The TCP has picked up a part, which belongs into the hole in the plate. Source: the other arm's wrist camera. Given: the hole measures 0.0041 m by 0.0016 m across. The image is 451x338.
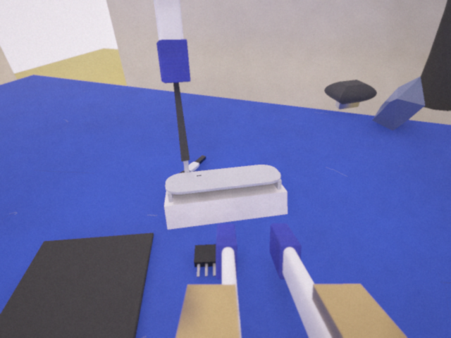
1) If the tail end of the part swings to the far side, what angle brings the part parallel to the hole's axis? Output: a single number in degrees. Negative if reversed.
0
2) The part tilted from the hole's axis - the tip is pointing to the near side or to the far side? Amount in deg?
0 deg
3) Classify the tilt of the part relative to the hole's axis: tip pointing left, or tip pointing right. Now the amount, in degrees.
0 deg
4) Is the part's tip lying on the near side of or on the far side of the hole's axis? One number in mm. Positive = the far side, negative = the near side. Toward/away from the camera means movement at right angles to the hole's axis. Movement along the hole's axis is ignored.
-0.1
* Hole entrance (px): [199, 175]
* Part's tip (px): [187, 171]
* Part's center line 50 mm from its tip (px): [179, 110]
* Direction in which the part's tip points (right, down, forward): [0.05, 0.92, 0.40]
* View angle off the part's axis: 67 deg
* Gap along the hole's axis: 4.5 mm
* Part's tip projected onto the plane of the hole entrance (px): [187, 176]
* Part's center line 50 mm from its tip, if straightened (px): [179, 110]
